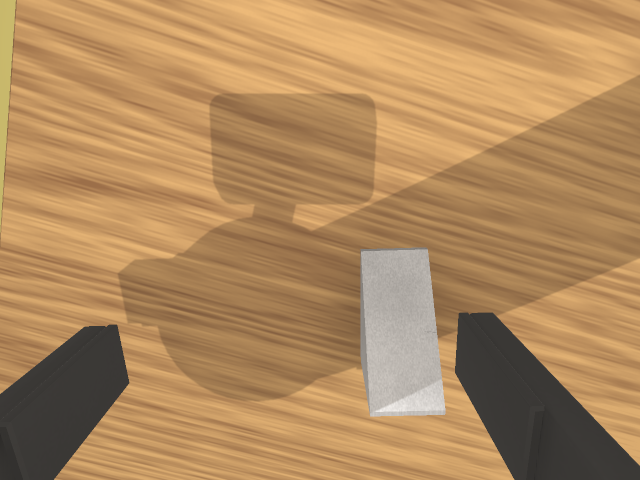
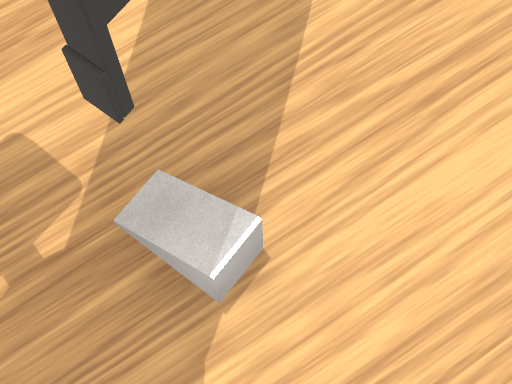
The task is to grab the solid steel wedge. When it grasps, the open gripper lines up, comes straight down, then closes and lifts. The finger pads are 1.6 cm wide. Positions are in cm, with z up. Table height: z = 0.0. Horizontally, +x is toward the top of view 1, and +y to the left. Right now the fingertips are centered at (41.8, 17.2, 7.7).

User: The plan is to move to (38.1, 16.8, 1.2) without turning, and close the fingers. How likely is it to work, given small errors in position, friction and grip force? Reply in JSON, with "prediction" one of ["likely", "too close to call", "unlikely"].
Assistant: {"prediction": "unlikely"}

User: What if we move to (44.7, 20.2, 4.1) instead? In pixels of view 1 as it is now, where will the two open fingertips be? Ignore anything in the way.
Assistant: (73, 204) and (326, 193)

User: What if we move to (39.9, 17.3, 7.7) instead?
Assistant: (131, 419) and (444, 410)
